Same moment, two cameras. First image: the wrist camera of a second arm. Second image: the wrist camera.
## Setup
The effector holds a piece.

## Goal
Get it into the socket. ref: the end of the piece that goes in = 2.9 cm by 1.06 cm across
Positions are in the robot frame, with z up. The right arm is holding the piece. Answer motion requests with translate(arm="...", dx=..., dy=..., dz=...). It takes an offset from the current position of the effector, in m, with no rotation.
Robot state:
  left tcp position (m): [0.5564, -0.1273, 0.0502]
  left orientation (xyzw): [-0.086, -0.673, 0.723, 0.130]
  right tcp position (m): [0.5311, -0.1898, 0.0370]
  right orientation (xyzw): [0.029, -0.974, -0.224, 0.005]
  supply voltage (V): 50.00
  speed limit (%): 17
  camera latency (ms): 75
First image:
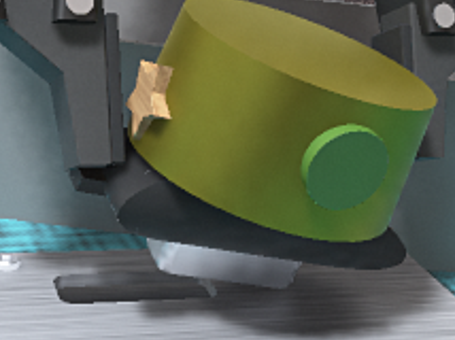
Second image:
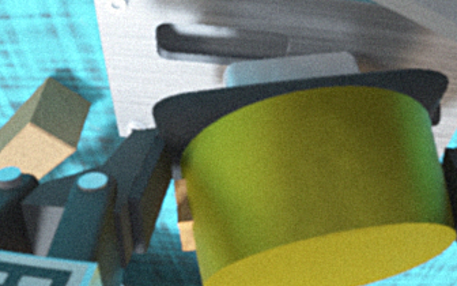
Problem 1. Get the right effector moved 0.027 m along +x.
translate(arm="right", dx=0.0270, dy=0.0000, dz=0.0000)
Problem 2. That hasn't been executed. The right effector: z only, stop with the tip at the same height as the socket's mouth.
translate(arm="right", dx=0.0000, dy=0.0000, dz=-0.0043)
